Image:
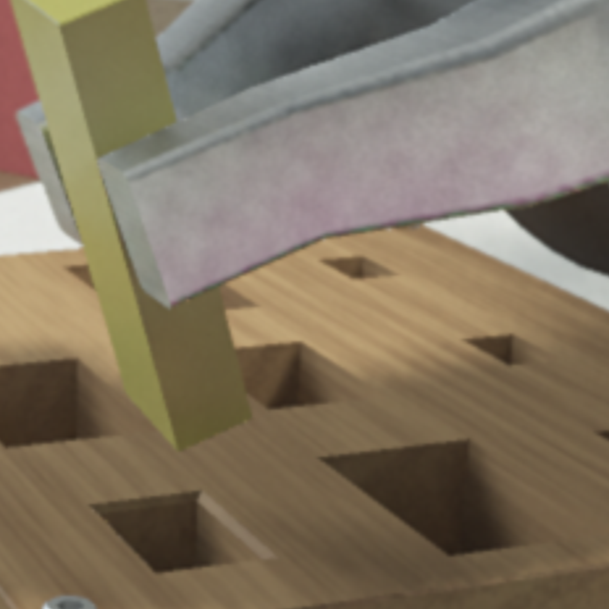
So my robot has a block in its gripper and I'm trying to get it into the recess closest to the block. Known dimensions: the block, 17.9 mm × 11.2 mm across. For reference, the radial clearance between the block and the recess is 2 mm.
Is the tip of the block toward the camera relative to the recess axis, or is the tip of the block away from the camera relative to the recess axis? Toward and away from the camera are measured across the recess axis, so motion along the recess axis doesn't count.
Away
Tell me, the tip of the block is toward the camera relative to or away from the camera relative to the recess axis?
Away
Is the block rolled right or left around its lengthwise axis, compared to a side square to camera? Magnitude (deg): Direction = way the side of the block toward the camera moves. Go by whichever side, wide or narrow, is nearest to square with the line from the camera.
17° right
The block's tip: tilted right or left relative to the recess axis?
Right
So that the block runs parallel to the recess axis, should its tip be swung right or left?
Left
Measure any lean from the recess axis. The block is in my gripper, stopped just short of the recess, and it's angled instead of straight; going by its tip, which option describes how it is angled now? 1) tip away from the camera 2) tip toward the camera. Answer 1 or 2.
1
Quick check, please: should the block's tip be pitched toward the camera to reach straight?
Yes
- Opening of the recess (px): (179, 529)
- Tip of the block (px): (188, 406)
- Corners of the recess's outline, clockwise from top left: (98, 506), (198, 493), (266, 554), (159, 569)
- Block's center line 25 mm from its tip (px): (146, 254)
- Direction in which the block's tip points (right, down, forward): [0.28, 0.83, 0.49]
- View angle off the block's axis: 56°
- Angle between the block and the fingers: 89°
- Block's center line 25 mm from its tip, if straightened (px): (194, 231)
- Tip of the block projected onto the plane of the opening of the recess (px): (184, 508)
